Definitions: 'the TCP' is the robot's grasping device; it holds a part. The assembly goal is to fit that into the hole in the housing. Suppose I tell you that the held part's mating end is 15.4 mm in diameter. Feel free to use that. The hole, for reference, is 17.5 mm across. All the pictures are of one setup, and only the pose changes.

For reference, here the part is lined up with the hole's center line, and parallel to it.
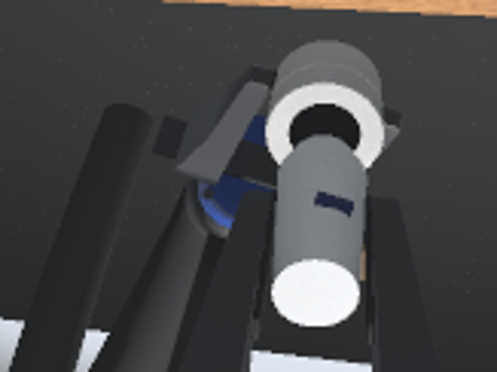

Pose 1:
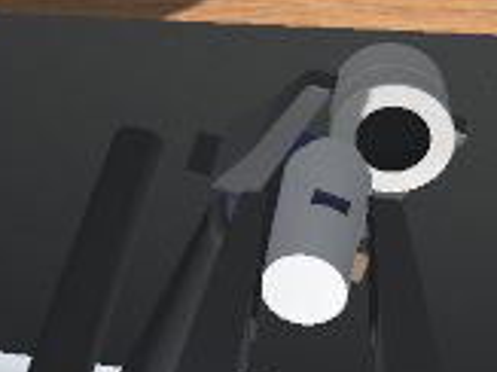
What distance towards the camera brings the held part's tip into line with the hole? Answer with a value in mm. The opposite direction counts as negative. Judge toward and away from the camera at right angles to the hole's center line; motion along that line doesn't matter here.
+4.8

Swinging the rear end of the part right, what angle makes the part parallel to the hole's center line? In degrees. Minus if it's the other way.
+6

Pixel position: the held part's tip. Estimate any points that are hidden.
(332, 162)

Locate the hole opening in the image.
(392, 139)

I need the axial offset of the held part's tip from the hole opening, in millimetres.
1.2 mm

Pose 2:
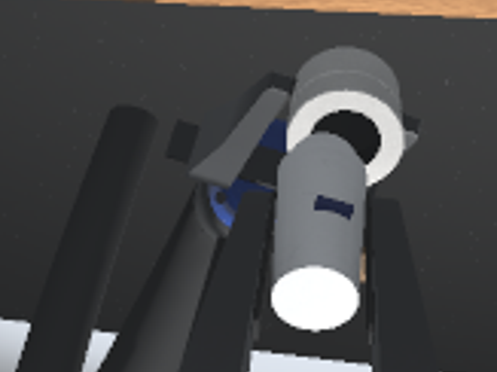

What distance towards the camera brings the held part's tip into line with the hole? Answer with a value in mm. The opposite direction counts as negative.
-2.4

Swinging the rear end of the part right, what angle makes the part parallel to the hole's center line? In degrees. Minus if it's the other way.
0

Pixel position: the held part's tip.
(323, 157)

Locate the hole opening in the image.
(345, 141)

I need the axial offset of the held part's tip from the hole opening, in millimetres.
10.6 mm

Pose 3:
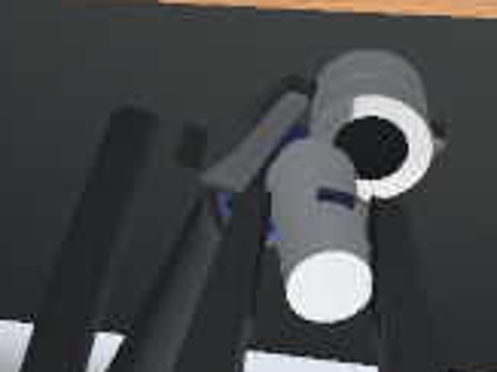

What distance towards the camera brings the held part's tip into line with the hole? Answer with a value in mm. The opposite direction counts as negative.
+3.5

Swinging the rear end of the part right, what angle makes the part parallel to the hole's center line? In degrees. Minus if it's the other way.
-8

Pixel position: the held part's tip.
(307, 163)

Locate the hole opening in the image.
(370, 149)

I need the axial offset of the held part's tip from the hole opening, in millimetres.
1.2 mm
